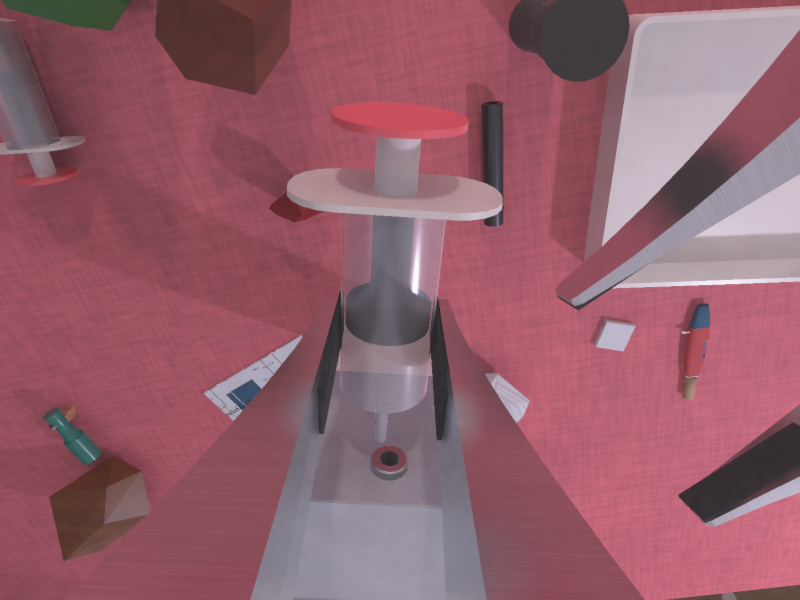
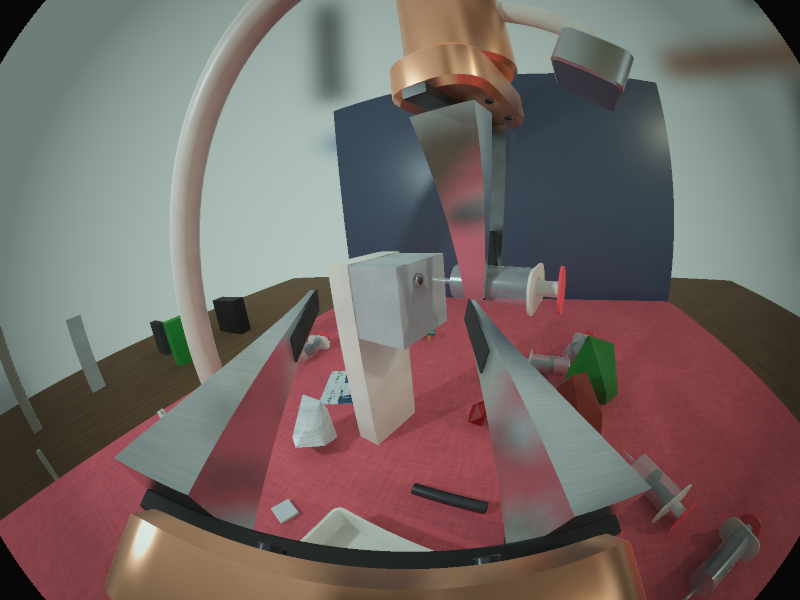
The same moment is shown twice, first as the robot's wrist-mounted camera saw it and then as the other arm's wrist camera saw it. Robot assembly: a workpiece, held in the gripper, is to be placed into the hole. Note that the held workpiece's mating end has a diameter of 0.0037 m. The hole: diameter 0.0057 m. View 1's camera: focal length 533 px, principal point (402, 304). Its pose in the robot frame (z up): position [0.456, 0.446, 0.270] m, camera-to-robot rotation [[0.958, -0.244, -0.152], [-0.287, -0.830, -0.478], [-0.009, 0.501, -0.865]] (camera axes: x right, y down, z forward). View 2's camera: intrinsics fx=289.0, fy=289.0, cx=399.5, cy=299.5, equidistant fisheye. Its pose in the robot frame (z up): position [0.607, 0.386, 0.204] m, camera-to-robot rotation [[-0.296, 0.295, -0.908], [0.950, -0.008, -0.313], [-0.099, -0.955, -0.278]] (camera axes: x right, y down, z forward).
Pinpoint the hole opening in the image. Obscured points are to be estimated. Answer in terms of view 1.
(389, 458)

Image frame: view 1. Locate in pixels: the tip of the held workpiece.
(380, 438)

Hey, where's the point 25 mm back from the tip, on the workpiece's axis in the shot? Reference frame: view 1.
(384, 366)

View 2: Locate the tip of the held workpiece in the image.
(432, 279)

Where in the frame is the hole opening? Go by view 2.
(420, 280)

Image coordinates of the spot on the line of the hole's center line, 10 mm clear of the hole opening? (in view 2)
(432, 281)

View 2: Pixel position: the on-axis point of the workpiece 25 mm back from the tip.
(465, 282)

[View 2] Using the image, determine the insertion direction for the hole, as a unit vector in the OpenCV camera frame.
[-0.79, -0.10, 0.61]

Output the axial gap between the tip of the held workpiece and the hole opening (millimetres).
8.0

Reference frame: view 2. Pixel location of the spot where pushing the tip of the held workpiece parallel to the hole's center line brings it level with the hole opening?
(422, 279)

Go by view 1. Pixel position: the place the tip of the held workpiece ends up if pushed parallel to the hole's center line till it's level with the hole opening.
(378, 459)

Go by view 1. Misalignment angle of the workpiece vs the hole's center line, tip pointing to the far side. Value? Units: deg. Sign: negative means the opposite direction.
0

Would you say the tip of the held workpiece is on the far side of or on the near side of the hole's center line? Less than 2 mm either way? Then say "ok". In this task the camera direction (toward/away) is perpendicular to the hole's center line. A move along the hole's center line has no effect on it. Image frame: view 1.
ok

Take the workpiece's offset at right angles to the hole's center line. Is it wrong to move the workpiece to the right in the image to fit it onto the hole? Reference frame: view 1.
No

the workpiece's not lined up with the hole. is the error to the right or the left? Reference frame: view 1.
to the left

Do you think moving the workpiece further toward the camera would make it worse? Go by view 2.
No

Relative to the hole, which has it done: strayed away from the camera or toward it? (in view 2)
away
